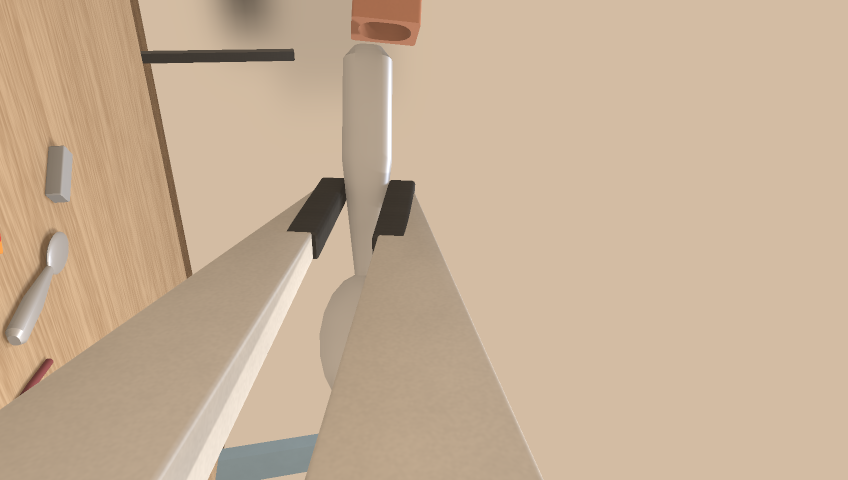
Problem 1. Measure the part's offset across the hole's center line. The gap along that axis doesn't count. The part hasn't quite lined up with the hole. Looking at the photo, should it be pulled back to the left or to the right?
It should be pulled back to the right.

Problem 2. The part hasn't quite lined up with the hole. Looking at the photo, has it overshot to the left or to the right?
It has overshot to the left.

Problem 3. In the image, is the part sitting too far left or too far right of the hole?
Left

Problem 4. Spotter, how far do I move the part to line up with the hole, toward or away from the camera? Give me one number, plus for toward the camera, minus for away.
+2.3 mm

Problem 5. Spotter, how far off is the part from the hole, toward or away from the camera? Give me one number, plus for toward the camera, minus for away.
-2.3 mm

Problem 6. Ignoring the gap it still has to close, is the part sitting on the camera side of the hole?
No

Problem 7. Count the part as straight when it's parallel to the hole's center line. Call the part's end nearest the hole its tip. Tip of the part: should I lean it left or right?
Right.

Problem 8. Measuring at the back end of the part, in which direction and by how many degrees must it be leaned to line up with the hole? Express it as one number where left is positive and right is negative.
+3°

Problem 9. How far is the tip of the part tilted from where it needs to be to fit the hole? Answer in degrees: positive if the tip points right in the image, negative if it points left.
-3°

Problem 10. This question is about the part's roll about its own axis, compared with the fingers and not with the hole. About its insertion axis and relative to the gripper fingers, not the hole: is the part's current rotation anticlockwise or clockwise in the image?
clockwise

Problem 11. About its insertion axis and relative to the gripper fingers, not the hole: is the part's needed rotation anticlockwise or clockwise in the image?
anticlockwise
